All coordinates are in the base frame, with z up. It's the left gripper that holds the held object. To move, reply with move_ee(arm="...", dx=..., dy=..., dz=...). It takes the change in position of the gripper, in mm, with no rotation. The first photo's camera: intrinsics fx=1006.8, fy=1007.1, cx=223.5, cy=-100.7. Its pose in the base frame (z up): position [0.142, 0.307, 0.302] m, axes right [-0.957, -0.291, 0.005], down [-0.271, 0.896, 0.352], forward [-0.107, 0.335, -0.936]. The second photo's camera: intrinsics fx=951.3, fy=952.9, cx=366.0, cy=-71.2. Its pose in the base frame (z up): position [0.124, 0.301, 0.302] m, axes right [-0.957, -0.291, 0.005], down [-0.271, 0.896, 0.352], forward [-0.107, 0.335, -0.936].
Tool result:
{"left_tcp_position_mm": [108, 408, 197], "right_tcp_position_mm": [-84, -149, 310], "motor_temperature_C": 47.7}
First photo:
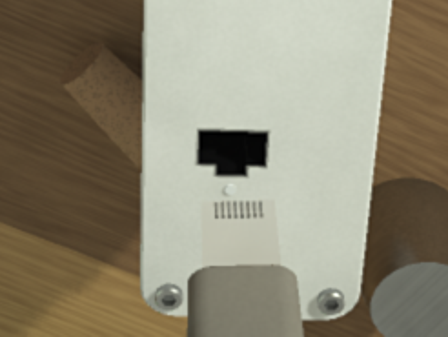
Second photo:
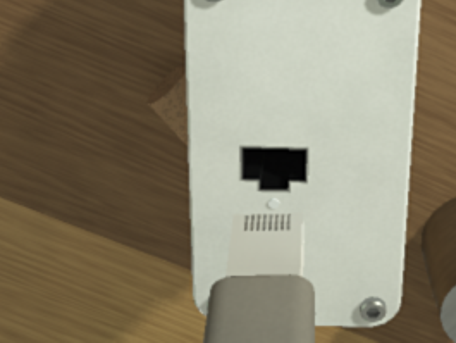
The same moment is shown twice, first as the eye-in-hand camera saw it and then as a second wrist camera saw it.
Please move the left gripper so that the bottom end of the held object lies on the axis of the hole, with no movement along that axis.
move_ee(arm="left", dx=1, dy=0, dz=0)
